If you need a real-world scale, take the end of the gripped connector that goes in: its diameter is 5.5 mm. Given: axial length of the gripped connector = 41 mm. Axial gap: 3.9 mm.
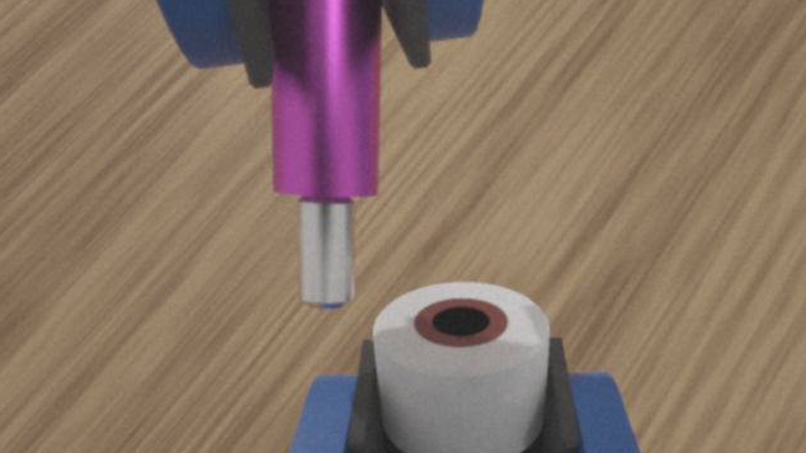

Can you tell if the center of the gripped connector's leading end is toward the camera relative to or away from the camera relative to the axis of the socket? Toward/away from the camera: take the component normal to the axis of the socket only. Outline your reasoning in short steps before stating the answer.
Tip at (326, 304), socket at (461, 321)
Gap along the axis ≈ 3.9 mm
Pushed straight in, it lands at (330, 337)
Its miss has a component of 4.9 px toward the camera
Scale that way ≈ 5.03 px/mm
Offset = 4.9 / 5.03 = 1.0 mm
So: toward
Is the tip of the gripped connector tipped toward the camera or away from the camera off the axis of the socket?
toward
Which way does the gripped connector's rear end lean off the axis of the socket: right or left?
right
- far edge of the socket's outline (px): (457, 306)
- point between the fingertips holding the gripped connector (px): (336, 43)
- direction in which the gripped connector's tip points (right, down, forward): [-0.05, 0.97, 0.24]
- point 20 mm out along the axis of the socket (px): (457, 131)
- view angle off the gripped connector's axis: 76°
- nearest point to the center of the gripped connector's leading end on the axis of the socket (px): (460, 289)
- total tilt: 16°
